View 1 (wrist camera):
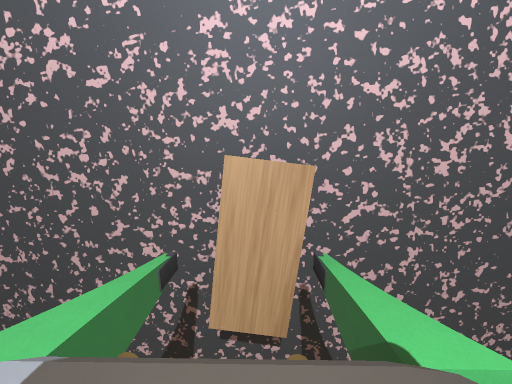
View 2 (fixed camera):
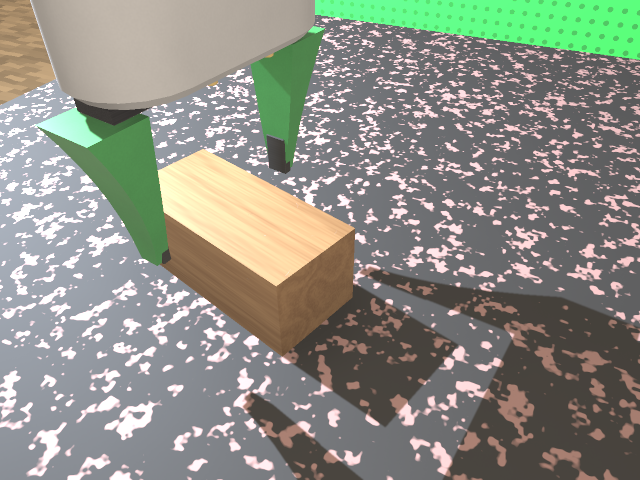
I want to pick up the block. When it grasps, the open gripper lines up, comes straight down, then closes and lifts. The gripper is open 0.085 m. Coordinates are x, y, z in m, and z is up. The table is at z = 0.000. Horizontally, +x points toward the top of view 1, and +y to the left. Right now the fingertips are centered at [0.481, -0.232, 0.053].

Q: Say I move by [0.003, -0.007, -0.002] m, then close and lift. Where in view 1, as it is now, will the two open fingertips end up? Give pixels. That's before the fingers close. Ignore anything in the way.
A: [188, 254] and [323, 254]

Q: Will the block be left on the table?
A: Yes.

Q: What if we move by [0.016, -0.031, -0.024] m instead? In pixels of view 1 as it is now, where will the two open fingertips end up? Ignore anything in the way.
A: [231, 224] and [347, 224]

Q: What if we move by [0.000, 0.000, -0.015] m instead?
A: [187, 249] and [307, 249]

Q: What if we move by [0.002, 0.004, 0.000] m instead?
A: [171, 257] and [306, 257]

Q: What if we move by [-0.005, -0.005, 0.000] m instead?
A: [186, 267] and [321, 267]
